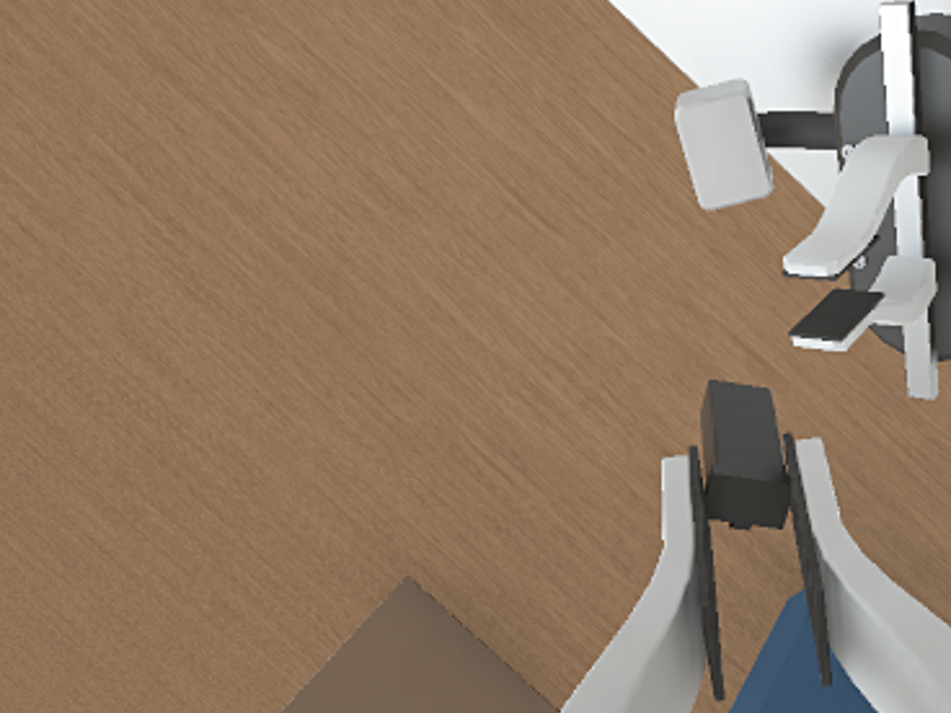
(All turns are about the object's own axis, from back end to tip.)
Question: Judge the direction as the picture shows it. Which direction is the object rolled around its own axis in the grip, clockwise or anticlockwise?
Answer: clockwise
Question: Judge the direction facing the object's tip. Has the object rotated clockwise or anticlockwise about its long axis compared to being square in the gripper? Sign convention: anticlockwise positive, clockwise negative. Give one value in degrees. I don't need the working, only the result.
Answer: +19
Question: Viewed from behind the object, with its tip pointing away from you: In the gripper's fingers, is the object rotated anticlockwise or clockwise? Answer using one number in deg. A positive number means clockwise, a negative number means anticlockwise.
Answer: +19
